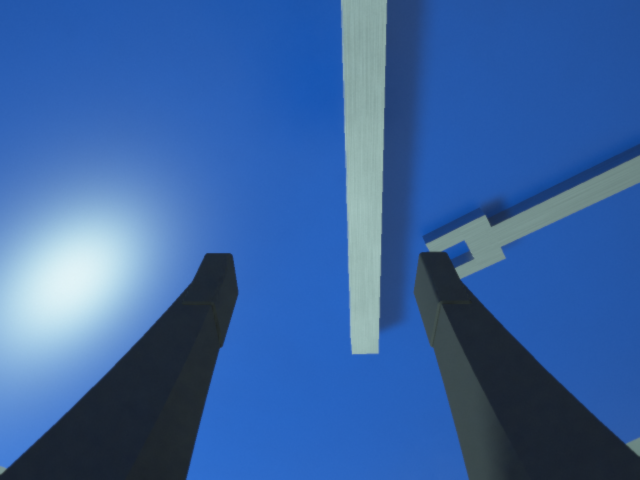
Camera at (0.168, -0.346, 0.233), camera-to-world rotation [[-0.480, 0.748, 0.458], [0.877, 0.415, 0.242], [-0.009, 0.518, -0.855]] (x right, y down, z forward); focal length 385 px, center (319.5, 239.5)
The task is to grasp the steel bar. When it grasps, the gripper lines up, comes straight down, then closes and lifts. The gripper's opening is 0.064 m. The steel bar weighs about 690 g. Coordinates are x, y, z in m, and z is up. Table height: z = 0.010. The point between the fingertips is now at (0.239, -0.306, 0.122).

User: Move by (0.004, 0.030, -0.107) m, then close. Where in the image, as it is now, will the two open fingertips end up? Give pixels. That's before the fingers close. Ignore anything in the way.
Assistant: (312, 196) and (416, 195)

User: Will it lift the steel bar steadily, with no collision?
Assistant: Yes.

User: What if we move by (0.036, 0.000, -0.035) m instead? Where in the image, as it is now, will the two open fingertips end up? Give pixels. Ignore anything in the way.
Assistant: (222, 283) and (356, 282)

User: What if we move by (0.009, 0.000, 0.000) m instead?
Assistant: (227, 290) and (401, 289)
